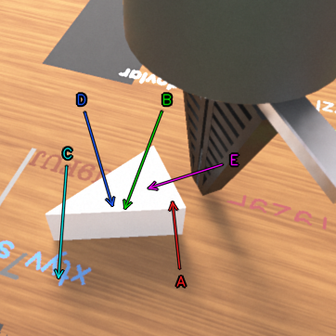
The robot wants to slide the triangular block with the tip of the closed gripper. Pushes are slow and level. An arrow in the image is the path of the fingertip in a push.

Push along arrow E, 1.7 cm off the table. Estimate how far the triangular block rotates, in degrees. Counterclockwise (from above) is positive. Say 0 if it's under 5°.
0
